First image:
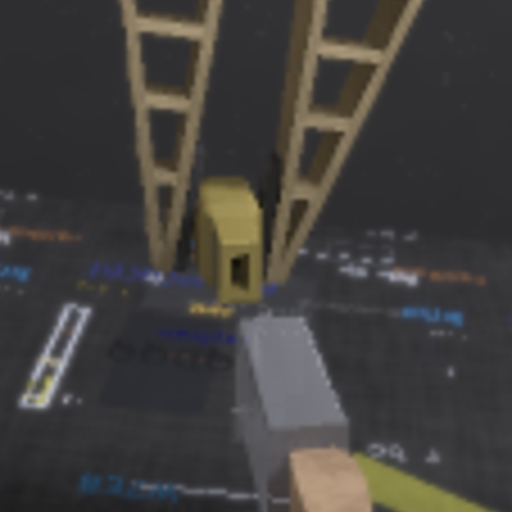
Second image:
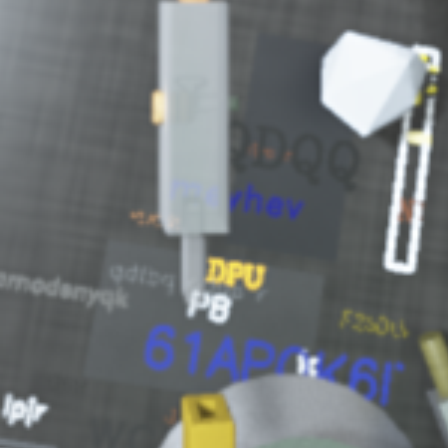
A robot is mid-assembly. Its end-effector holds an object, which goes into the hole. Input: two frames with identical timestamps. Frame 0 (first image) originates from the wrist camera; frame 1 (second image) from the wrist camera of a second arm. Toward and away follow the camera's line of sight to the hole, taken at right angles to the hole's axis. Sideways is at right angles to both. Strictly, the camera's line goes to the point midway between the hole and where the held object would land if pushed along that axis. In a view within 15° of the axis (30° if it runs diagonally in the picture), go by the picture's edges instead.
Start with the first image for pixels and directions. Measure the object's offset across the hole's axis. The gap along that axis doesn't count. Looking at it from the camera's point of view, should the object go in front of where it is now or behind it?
front
